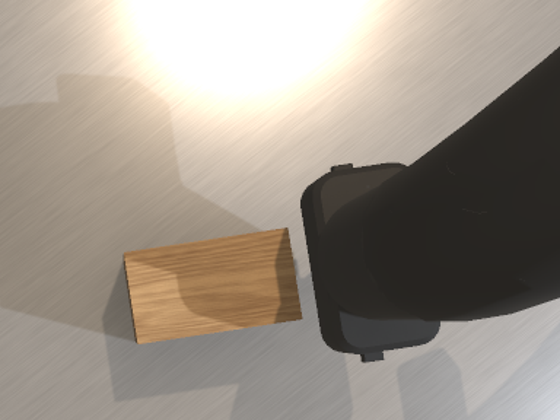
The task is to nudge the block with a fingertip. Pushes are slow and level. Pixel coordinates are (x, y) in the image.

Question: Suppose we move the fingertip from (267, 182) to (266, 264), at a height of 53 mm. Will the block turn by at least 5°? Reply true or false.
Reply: true
